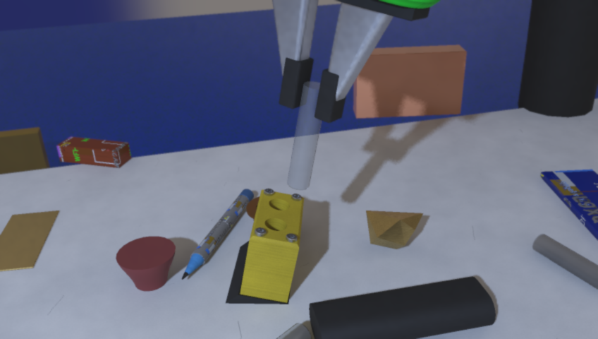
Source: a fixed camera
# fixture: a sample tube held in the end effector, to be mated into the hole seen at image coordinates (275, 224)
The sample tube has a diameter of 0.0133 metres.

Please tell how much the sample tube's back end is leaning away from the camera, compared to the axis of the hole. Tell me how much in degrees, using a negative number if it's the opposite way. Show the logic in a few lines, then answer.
Tip at [297, 185]
50 mm back along its center line: [312, 105]
If it were straight, that would be at [314, 106]
The difference has a component of 0.8 px away from the camera
At about 0.64 px/mm, that's 0.8 / 0.64 = 1.2 mm
Its back end leans asin(1.2 / 50) = 1° that way, so its tip points toward the camera
Answer: 1

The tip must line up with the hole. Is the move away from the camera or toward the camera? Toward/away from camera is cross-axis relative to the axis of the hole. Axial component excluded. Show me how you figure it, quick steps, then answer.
Tip at [297, 185], hole at [275, 224]
Gap along the axis ≈ 31.5 mm
Pushed straight in, it lands at [288, 229]
Its miss has a component of 2.5 px toward the camera
Scale that way ≈ 0.89 px/mm
Offset = 2.5 / 0.89 = 2.8 mm
Answer: Away

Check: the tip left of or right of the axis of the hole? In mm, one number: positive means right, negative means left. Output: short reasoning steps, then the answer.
Tip at [297, 185], hole at [275, 224]
Gap along the axis ≈ 31.5 mm
Pushed straight in, it lands at [288, 229]
Its miss has a component of 13.6 px right
Scale that way ≈ 1.62 px/mm
Offset = 13.6 / 1.62 = 8.4 mm
Answer: 8.4
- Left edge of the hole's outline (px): [264, 222]
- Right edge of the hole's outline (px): [286, 226]
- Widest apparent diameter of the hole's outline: 22 px
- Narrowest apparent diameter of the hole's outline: 12 px
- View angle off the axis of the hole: 57°
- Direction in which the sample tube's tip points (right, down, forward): [-0.16, 0.89, 0.43]
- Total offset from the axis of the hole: 8.8 mm
